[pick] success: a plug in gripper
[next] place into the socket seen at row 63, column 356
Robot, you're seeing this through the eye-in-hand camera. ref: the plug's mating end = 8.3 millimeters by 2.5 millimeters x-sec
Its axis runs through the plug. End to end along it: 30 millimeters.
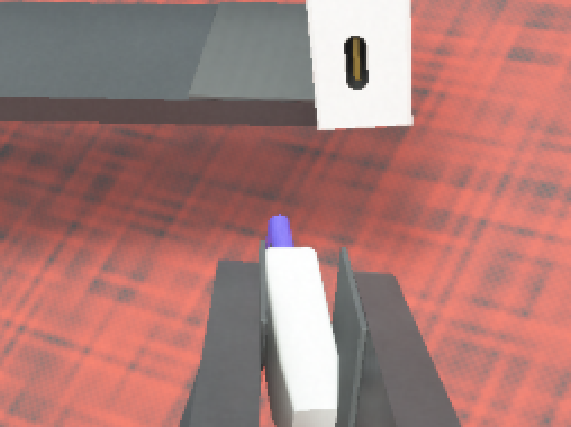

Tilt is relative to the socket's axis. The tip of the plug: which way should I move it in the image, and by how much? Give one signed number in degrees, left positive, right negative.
-10°
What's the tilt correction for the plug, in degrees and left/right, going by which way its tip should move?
10° right
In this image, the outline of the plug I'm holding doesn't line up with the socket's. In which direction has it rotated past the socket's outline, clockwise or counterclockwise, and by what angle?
Clockwise, 11°.
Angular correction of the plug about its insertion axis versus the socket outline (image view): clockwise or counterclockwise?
counterclockwise
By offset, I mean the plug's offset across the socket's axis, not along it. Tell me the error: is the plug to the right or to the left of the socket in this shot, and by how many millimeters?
To the left, 9.6 millimeters
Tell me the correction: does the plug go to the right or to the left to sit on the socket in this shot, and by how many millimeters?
To the right, 9.6 millimeters
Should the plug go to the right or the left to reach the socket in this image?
The right
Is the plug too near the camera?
No
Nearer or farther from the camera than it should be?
farther
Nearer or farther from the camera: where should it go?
nearer
